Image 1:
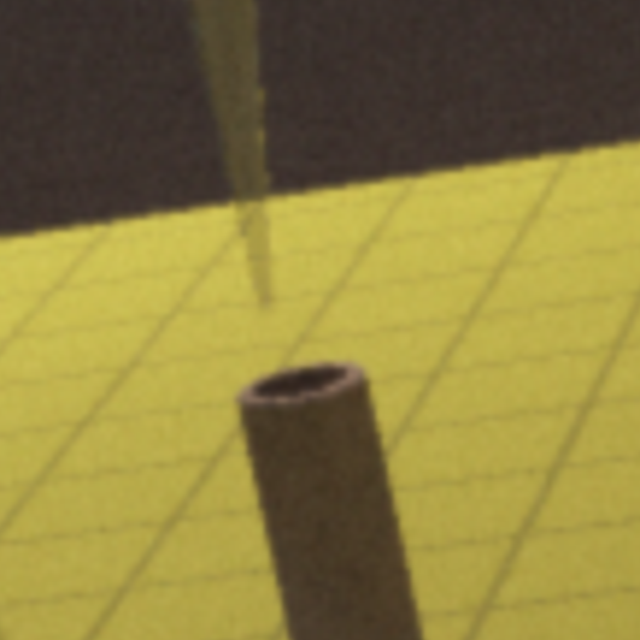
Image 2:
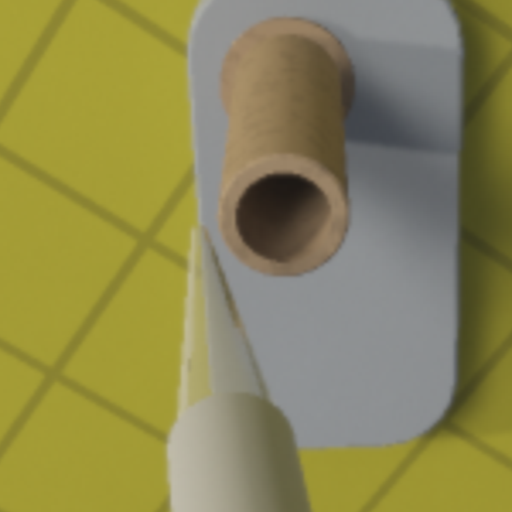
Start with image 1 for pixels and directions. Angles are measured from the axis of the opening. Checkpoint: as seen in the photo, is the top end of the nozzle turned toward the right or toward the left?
right
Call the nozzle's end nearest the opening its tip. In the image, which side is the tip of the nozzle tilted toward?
Left
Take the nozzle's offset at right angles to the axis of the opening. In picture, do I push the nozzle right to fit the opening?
Yes
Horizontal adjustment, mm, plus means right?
1.9 mm
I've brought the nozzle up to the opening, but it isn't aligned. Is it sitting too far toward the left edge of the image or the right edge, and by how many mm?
The left edge, 1.9 mm
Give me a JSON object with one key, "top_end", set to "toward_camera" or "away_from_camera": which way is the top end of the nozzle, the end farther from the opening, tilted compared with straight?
{"top_end": "toward_camera"}
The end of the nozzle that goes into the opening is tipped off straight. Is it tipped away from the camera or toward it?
away
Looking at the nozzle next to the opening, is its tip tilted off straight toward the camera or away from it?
Its tip is tilted off away from the camera.
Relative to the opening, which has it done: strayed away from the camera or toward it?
away
